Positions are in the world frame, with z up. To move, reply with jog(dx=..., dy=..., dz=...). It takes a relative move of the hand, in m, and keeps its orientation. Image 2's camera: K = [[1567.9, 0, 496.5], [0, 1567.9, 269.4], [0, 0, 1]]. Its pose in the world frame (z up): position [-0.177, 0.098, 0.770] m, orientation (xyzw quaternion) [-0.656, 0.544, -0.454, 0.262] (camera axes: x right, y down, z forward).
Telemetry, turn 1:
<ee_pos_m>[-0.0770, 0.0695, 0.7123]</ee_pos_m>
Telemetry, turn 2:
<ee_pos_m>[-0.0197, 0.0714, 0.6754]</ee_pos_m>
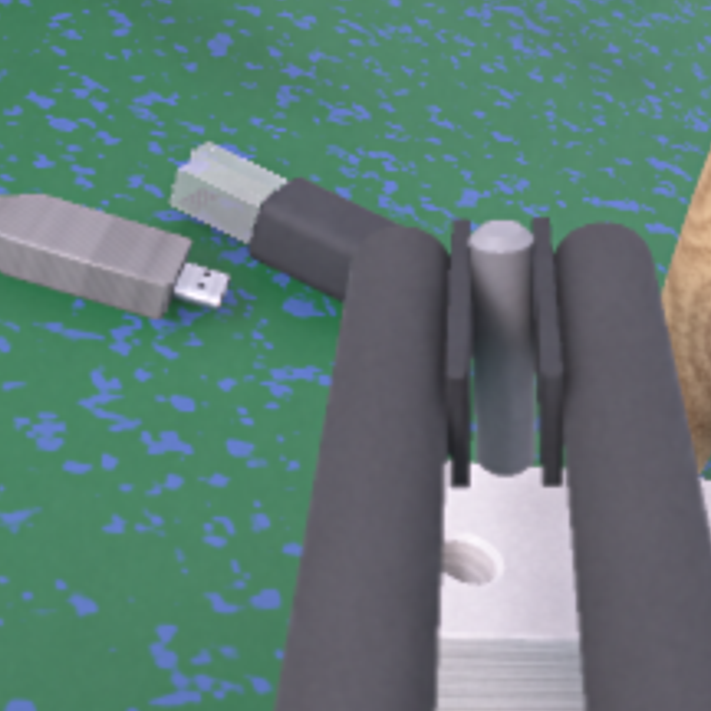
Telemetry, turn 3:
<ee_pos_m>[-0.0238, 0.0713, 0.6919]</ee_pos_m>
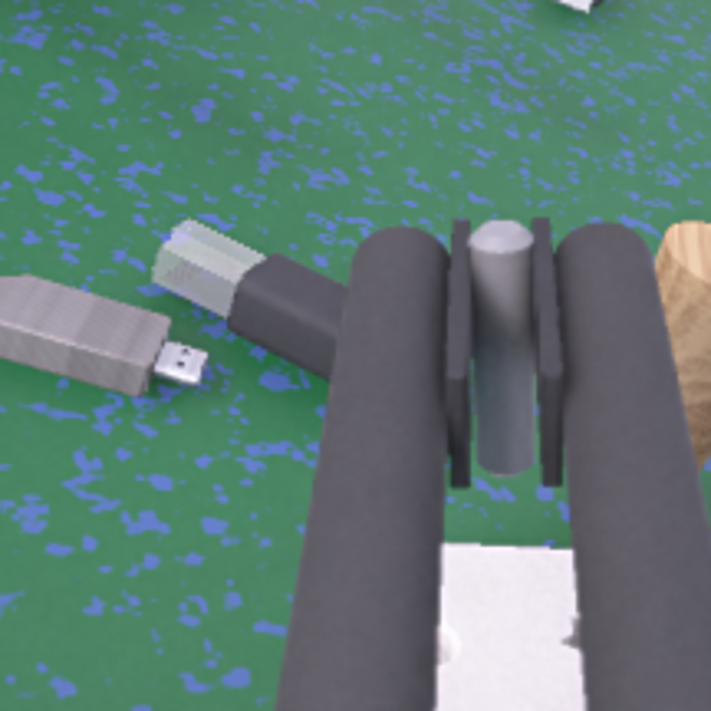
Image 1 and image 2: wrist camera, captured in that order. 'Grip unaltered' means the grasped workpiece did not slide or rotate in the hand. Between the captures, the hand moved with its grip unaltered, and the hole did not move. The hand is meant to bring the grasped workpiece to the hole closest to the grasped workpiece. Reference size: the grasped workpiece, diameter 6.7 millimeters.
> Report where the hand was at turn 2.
[-0.0197, 0.0714, 0.6754]
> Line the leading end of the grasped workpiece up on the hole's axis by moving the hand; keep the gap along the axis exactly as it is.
jog(dx=-0.0002, dy=0.0013, dz=0.0000)
